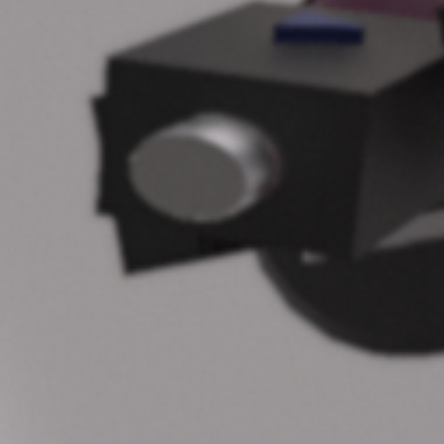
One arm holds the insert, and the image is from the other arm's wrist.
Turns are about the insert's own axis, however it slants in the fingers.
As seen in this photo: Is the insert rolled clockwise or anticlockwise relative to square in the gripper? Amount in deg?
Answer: 21° clockwise

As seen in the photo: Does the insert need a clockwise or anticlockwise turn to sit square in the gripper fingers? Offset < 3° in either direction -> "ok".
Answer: Anticlockwise

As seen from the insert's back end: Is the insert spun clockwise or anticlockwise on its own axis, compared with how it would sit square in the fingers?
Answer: Anticlockwise

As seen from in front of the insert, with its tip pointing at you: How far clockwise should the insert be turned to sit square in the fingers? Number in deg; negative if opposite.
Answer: -21
